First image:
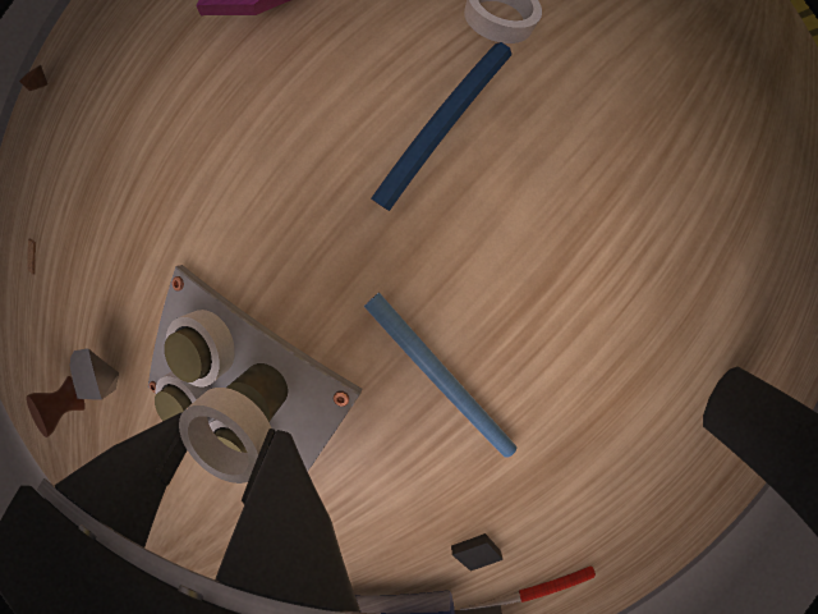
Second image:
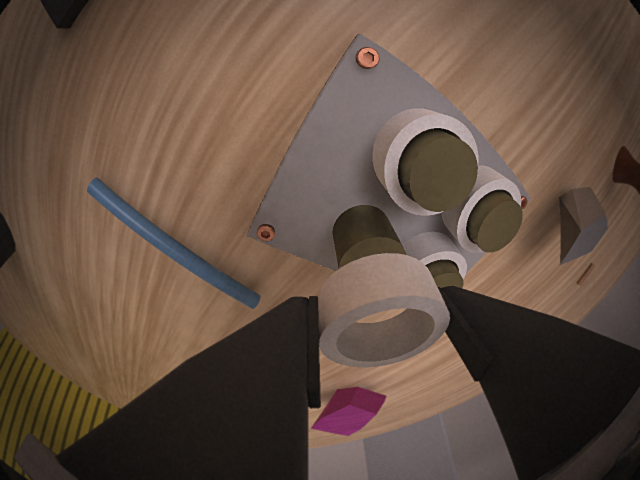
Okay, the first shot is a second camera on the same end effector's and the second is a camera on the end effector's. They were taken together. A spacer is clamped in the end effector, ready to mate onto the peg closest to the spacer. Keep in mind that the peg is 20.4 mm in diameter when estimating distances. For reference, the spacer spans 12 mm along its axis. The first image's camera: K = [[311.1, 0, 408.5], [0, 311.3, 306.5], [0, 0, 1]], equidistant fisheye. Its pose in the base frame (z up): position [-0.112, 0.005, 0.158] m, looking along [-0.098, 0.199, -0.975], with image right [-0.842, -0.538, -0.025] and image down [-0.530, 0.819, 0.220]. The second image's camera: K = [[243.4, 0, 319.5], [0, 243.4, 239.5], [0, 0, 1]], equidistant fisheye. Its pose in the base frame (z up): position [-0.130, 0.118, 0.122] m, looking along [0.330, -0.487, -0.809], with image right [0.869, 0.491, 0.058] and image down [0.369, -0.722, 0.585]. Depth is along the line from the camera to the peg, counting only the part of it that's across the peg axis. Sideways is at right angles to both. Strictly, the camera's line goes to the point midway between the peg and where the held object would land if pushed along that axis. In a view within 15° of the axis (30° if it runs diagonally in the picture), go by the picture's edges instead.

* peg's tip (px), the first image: [245, 407]
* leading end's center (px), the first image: [234, 426]
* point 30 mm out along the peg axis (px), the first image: [202, 455]
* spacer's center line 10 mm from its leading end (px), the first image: [220, 443]
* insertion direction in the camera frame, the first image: [0.03, -0.22, 0.98]
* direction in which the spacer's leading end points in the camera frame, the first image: [-0.01, -0.22, 0.98]
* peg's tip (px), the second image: [373, 265]
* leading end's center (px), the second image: [376, 297]
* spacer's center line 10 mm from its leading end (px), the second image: [384, 330]
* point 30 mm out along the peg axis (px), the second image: [402, 359]
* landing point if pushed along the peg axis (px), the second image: [367, 265]
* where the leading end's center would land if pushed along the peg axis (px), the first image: [250, 408]

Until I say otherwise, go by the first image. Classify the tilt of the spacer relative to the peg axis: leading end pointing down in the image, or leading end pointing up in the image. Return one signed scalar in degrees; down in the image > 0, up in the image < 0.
-1

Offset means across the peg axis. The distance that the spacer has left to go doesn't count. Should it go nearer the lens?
No

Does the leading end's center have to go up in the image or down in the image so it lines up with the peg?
up

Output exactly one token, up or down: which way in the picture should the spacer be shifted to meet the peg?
up

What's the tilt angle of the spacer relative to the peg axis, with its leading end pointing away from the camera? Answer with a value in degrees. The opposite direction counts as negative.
1
